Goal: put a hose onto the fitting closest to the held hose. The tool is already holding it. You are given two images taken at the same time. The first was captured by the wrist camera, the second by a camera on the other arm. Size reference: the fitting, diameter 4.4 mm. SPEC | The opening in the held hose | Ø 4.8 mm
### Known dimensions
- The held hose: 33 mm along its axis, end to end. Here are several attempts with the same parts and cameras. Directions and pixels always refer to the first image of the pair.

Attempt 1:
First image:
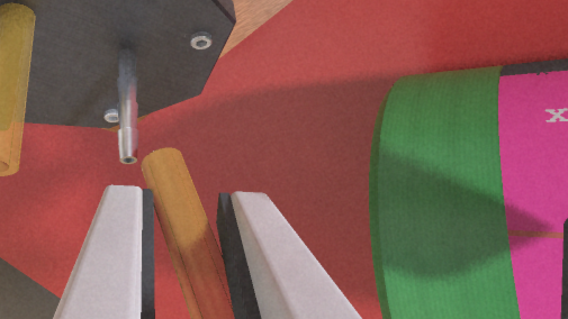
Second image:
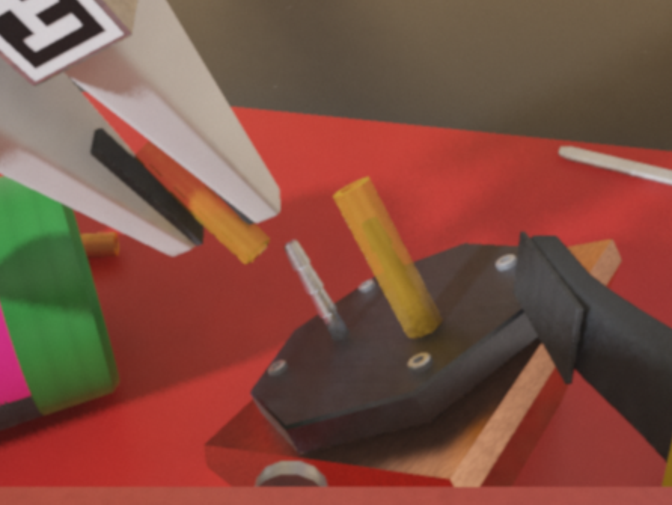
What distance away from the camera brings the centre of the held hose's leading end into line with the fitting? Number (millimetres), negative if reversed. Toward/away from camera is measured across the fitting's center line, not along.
4.0
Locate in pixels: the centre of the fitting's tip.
(128, 160)

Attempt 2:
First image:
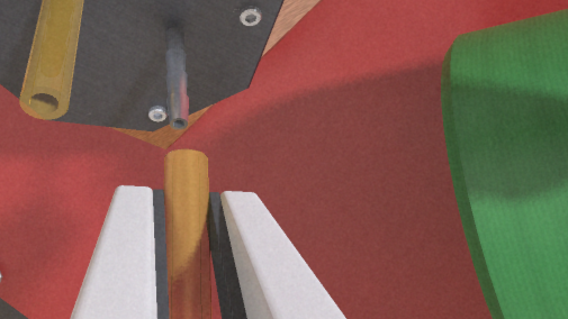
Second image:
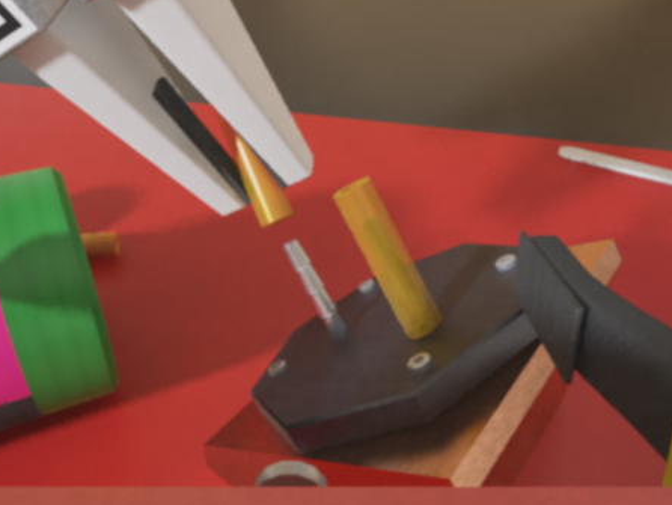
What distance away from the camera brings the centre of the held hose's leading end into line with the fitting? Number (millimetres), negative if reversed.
-3.5
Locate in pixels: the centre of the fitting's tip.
(178, 124)

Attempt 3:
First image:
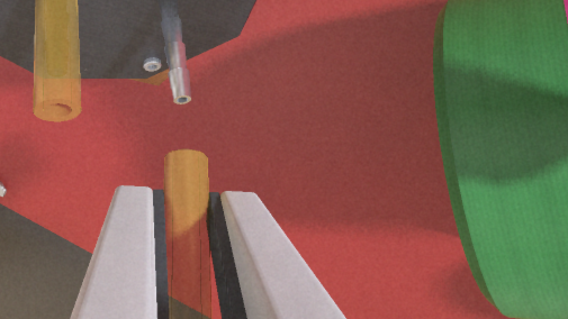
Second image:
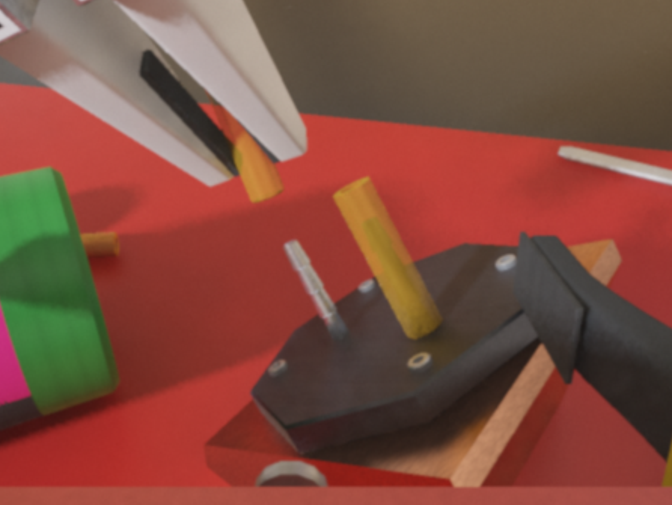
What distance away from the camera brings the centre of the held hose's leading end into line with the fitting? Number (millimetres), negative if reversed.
-0.6
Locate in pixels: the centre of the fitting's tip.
(182, 99)

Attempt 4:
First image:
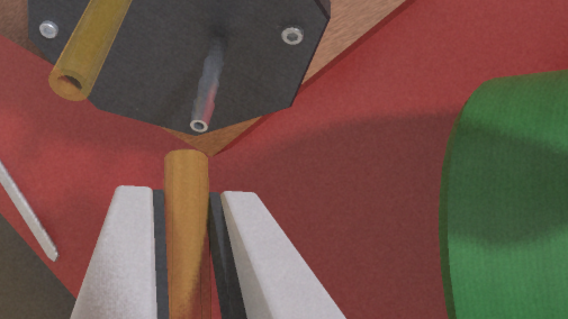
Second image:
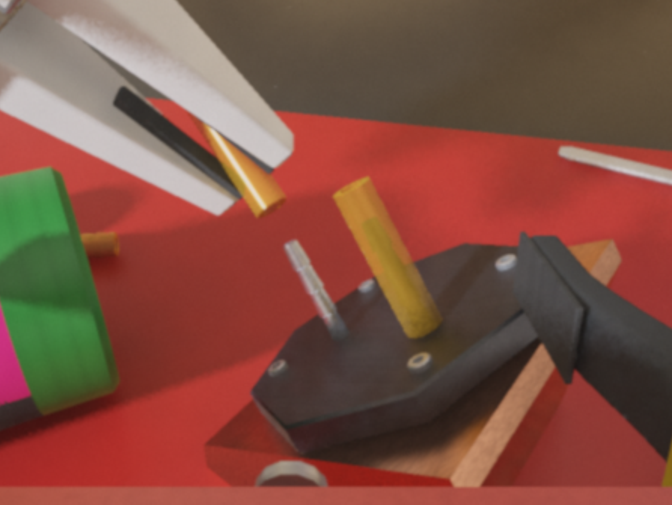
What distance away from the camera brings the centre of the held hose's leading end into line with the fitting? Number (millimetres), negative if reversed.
0.9
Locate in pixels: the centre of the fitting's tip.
(198, 125)

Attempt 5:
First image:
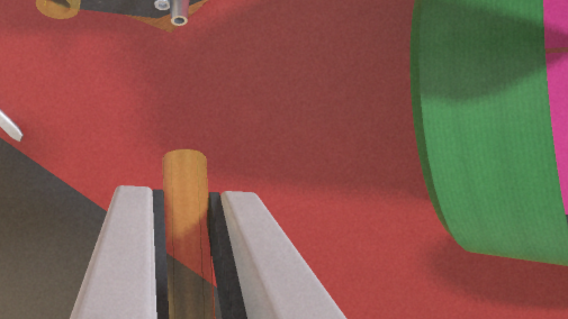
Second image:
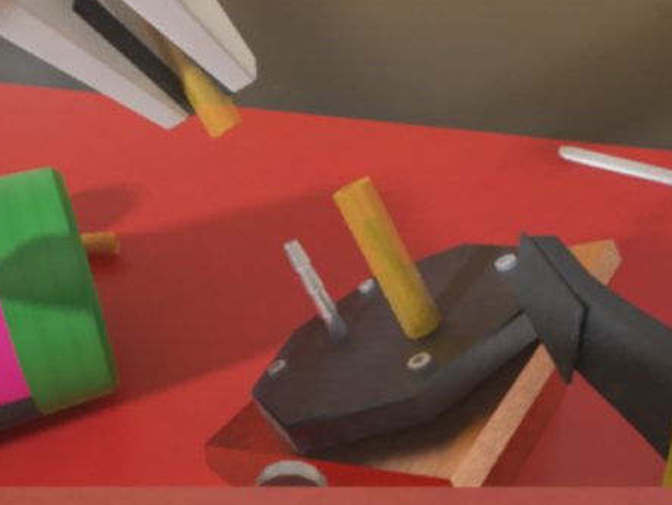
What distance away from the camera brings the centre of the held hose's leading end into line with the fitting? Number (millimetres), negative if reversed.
-3.8
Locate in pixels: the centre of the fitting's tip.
(179, 20)

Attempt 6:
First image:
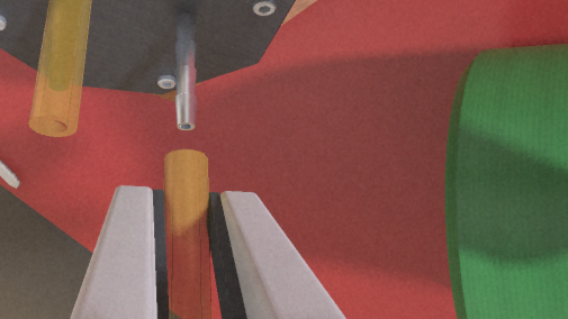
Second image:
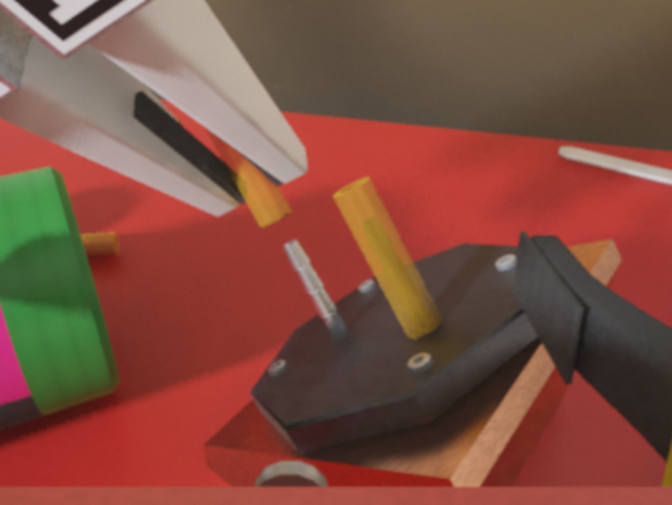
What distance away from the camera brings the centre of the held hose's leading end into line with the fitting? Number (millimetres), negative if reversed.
0.0
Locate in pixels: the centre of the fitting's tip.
(185, 126)
